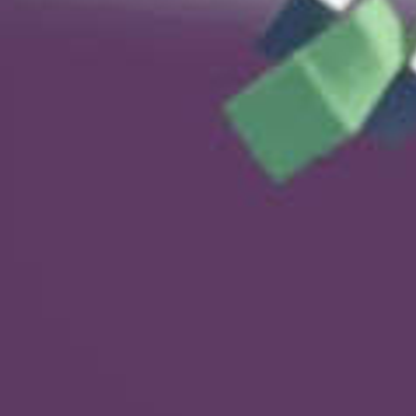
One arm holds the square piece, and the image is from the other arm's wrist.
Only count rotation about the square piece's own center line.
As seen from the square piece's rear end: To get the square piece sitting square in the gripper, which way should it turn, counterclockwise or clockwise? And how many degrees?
Clockwise, 17 degrees

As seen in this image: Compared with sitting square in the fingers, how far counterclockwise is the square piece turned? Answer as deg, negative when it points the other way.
-17

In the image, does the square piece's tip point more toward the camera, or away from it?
Toward

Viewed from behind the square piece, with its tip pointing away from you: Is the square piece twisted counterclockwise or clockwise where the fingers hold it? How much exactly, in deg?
Counterclockwise, 17 degrees
